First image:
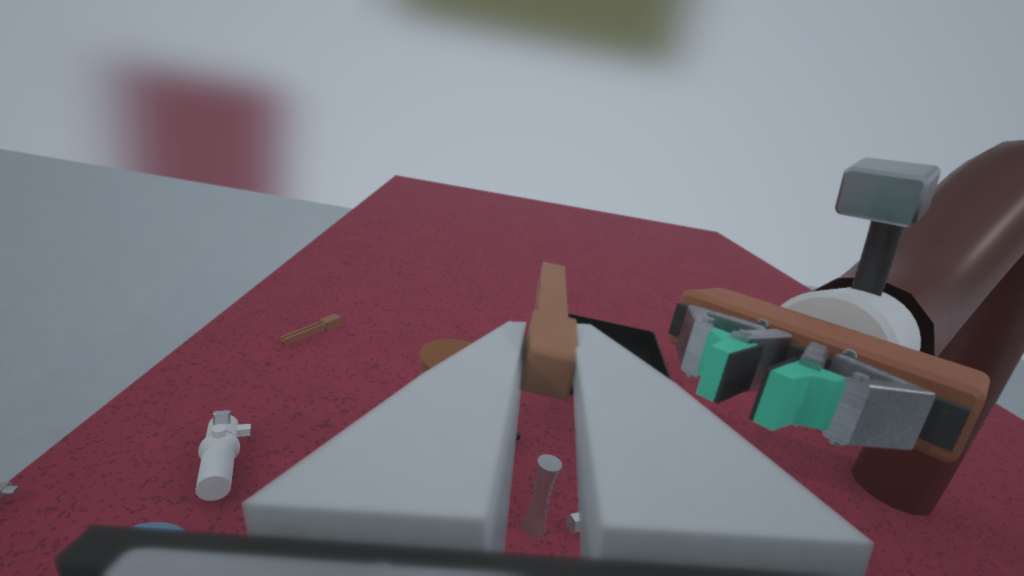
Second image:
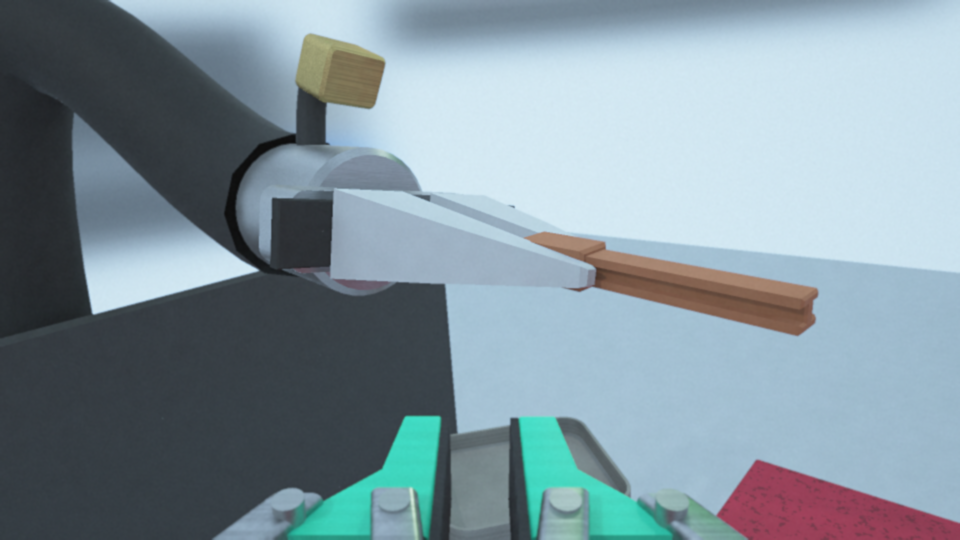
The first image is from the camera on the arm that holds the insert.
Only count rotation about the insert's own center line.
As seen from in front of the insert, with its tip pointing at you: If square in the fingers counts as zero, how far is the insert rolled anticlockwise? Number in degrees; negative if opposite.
12

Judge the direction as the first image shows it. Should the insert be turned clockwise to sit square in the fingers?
No

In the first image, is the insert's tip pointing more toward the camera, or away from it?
Away
